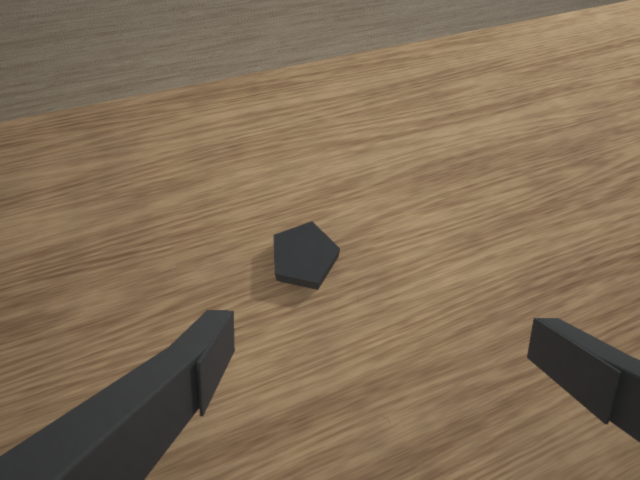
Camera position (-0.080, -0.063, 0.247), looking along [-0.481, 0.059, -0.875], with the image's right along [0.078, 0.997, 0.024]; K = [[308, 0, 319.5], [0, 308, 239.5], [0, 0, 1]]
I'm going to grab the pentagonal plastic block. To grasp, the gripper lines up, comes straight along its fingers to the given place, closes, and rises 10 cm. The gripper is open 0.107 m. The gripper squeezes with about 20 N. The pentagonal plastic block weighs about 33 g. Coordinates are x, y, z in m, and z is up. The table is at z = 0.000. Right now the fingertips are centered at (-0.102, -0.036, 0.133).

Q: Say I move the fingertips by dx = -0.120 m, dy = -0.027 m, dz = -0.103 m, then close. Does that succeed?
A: No.

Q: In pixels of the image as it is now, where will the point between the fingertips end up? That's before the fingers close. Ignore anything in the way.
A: (301, 216)

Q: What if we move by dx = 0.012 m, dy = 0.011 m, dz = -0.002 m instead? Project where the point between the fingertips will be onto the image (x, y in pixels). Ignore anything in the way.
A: (418, 368)

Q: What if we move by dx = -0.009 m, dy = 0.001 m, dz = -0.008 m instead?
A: (378, 315)

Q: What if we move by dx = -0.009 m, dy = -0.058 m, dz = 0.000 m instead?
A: (222, 320)

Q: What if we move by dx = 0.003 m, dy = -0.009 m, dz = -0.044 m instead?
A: (346, 362)
